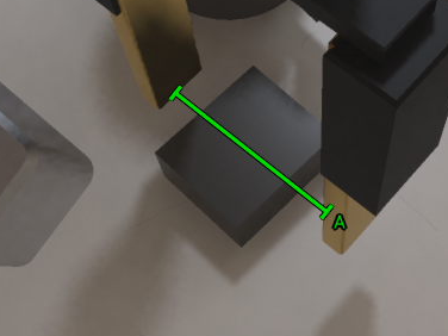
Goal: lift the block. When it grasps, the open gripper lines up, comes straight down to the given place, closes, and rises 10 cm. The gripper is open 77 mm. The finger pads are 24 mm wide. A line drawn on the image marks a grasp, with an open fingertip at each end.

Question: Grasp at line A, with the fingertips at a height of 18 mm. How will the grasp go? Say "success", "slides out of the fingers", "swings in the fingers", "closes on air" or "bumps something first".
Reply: success
